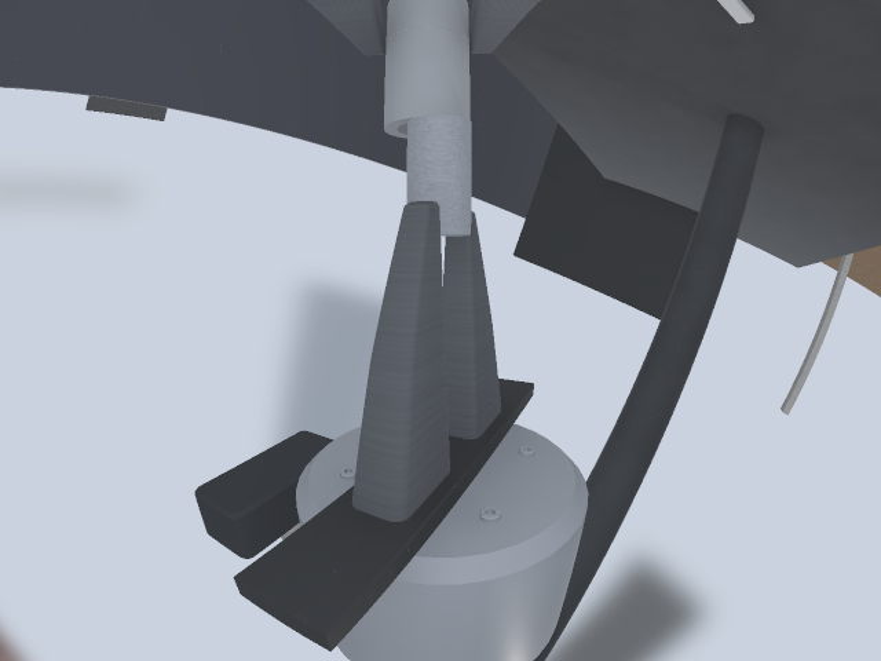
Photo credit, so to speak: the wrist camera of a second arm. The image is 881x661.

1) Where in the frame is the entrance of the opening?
(427, 129)
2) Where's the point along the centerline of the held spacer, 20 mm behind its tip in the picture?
(439, 200)
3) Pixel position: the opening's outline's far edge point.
(427, 136)
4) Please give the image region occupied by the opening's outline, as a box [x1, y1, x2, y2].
[397, 121, 456, 136]
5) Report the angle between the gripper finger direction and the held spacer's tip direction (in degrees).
3.2 degrees
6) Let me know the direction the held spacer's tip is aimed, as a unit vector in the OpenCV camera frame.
[0.00, -0.96, -0.27]
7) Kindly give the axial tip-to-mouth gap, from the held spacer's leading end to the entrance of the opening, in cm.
0.08 cm
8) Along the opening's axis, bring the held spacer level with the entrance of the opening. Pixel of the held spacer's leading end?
(439, 119)
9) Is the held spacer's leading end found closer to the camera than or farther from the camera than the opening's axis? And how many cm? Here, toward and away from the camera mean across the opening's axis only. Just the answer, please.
Closer, 0.94 cm
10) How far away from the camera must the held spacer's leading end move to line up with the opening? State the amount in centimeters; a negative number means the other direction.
+0.94
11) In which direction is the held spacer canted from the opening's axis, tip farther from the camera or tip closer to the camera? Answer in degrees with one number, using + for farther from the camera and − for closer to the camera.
-2.6
